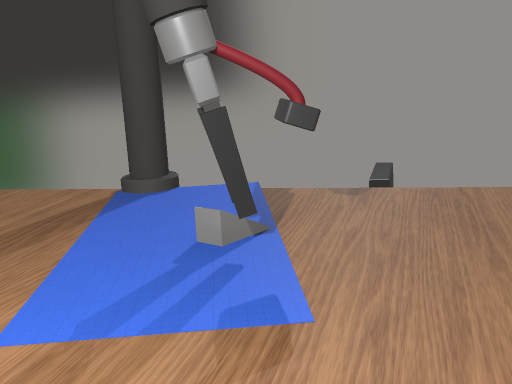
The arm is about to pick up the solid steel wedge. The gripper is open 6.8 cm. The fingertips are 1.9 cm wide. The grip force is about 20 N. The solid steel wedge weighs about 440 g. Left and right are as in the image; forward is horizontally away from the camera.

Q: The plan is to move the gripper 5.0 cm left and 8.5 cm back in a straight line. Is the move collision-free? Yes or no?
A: No
